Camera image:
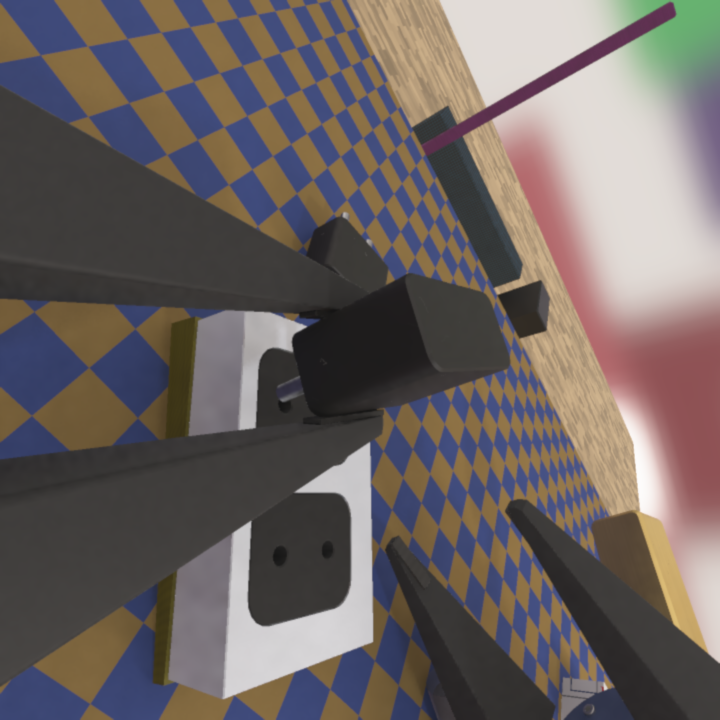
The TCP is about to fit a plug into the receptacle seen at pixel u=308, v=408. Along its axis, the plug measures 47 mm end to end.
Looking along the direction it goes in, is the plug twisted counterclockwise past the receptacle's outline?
Yes.

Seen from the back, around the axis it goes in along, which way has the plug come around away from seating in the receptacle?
Counterclockwise

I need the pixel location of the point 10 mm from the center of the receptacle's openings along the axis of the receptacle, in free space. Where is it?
[333, 404]

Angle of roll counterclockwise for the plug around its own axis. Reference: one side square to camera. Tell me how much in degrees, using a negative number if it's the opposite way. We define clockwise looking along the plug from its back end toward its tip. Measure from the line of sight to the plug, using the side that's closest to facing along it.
-12

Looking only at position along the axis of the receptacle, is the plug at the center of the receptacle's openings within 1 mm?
no

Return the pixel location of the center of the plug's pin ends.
[308, 391]

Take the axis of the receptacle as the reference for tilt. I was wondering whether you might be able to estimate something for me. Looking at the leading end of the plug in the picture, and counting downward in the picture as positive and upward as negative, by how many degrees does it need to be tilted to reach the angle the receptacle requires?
-9°

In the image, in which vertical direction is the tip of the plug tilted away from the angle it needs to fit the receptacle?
Down

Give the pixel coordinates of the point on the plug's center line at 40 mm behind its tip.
[437, 337]

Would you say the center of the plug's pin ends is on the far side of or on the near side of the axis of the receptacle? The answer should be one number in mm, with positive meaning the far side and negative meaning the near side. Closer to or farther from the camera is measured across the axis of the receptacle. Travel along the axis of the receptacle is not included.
-15

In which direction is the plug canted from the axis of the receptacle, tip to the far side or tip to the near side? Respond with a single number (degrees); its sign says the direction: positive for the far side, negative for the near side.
0

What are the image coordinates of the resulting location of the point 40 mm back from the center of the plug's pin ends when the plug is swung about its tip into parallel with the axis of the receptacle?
[444, 366]

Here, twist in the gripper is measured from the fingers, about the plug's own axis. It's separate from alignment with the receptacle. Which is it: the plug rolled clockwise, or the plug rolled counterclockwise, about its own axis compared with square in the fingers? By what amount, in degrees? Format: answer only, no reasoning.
clockwise, 1°

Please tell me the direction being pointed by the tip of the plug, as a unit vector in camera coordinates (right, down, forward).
[-0.75, 0.33, 0.57]
